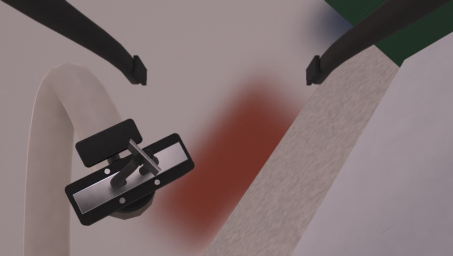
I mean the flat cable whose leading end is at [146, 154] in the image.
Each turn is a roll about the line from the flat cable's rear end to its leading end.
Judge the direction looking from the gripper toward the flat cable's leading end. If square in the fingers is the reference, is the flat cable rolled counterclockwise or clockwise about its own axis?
Clockwise
